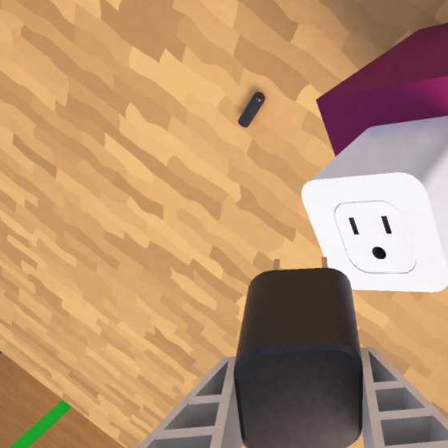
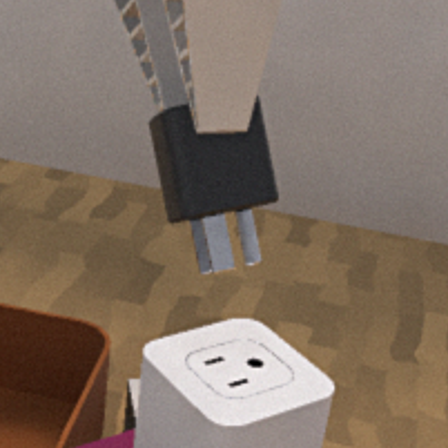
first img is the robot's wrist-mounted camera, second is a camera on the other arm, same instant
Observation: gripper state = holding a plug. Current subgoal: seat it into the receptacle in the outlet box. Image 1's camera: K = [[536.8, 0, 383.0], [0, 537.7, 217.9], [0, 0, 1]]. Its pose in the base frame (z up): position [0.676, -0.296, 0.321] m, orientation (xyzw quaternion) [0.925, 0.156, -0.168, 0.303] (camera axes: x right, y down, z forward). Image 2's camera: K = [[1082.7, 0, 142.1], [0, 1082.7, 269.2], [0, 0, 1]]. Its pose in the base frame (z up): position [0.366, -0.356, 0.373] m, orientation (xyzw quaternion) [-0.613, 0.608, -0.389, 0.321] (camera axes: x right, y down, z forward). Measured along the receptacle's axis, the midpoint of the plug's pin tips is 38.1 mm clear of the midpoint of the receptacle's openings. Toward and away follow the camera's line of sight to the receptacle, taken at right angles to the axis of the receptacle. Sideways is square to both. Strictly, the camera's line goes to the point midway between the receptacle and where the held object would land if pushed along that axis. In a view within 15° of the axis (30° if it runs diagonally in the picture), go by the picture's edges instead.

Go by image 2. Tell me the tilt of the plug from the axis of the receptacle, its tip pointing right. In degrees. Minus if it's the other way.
19.7
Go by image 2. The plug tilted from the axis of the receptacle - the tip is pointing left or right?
Right
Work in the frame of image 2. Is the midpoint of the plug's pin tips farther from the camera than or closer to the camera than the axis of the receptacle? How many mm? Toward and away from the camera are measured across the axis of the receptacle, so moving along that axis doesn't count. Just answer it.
8 mm closer
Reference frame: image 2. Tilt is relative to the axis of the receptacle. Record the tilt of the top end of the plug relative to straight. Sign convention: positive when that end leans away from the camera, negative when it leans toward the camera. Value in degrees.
26.3°
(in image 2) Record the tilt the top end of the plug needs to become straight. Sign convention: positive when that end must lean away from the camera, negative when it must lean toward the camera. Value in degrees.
-26.3°
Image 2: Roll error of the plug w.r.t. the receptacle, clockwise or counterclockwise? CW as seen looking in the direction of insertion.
Clockwise
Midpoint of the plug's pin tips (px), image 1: (302, 283)
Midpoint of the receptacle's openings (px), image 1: (374, 238)
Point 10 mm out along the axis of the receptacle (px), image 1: (361, 255)
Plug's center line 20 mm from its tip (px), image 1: (301, 326)
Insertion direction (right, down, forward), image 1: [0.40, -0.51, 0.76]
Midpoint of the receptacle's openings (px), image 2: (239, 367)
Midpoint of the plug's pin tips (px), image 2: (234, 268)
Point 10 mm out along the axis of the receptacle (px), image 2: (244, 340)
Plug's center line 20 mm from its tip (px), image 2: (220, 198)
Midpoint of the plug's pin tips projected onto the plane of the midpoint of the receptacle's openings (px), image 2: (218, 378)
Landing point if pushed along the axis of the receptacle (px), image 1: (361, 214)
